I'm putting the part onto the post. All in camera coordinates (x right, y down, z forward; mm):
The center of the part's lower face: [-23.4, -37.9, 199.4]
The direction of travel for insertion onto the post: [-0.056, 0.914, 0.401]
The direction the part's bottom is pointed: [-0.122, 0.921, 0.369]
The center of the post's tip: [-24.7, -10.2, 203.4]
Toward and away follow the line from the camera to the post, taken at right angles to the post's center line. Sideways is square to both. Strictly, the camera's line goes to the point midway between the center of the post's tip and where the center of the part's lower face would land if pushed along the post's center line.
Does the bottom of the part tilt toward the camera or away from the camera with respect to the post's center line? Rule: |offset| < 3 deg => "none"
none

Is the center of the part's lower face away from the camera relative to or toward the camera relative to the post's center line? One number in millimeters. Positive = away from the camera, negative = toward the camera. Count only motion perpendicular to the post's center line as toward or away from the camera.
7.4

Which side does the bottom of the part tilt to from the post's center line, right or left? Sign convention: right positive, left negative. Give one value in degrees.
-4

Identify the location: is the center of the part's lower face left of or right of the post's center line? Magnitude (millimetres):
Right, 0.6 mm
